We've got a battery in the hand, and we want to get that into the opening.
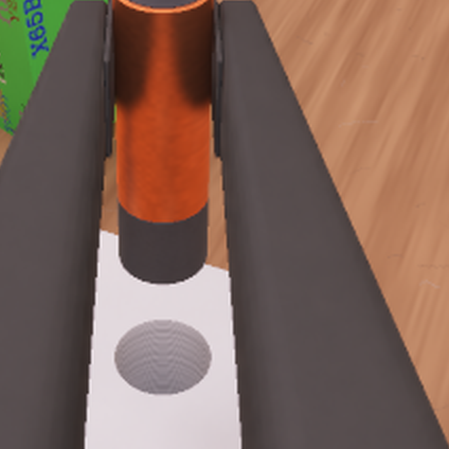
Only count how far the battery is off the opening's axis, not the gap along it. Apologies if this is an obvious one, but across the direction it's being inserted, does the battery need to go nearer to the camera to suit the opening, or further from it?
further
